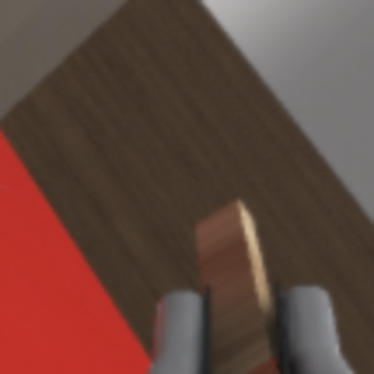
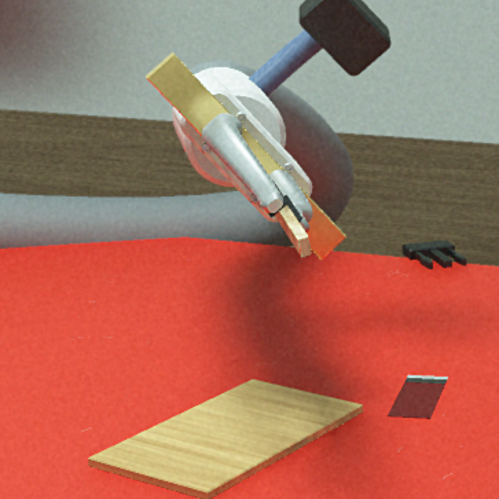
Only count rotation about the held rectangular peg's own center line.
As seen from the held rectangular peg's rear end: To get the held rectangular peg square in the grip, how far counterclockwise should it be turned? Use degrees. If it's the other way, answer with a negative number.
-29
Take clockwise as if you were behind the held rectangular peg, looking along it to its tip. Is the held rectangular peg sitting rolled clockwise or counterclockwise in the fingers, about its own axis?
Counterclockwise
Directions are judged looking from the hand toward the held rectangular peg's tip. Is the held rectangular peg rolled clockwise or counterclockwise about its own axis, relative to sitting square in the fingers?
Counterclockwise
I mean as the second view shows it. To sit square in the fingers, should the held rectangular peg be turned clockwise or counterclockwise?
Counterclockwise
